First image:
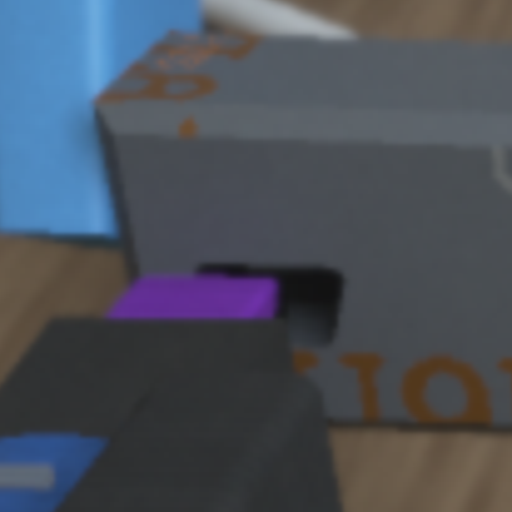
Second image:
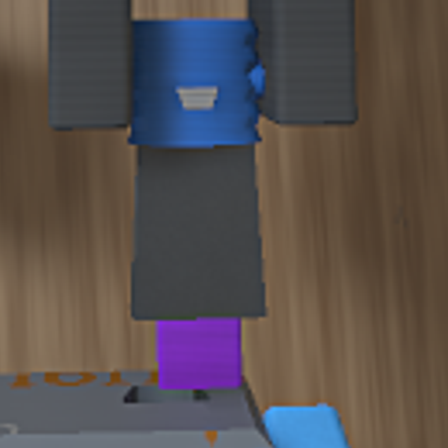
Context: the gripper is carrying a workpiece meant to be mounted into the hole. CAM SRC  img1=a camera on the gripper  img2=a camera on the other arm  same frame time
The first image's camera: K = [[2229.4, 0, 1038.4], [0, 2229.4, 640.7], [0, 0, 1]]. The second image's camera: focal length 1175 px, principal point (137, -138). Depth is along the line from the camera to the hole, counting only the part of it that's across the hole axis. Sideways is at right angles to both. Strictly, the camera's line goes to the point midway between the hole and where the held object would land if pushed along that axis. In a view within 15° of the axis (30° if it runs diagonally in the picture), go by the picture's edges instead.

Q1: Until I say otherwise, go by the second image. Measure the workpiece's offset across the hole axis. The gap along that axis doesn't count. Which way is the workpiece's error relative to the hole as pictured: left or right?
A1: Right
